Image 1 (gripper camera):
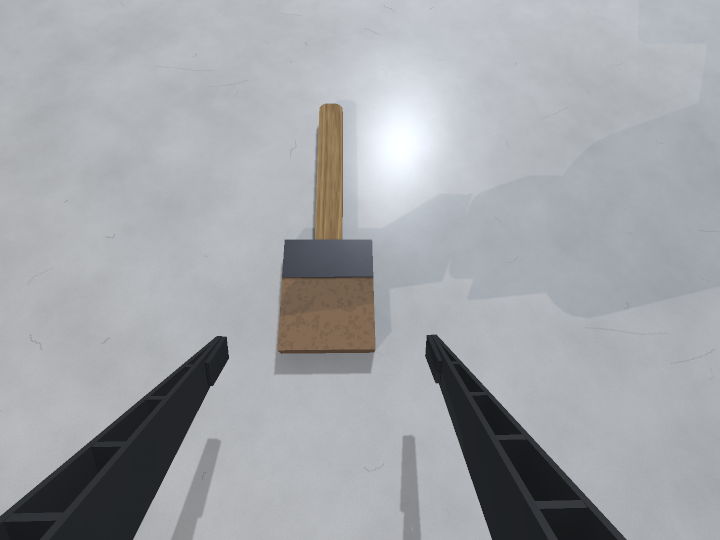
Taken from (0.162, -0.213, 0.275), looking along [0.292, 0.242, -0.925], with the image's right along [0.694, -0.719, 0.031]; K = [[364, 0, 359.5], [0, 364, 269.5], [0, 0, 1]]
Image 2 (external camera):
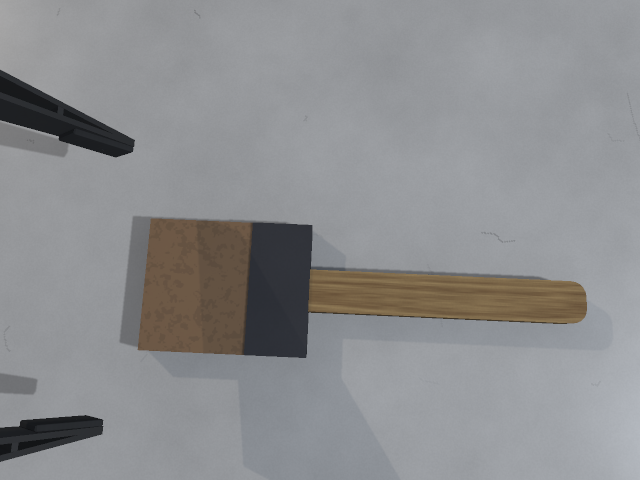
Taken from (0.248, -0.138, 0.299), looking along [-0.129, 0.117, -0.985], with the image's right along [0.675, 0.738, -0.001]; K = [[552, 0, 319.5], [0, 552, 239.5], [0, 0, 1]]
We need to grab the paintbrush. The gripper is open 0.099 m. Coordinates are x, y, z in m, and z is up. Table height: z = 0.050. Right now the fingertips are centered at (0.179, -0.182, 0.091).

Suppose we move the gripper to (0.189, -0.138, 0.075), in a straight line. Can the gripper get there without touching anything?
Yes.
